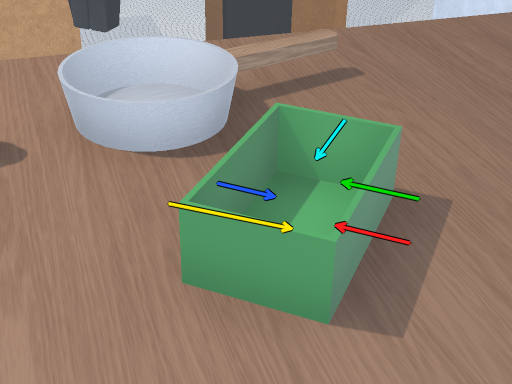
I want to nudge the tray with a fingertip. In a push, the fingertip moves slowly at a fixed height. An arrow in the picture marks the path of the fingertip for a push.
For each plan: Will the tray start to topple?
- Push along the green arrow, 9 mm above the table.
No
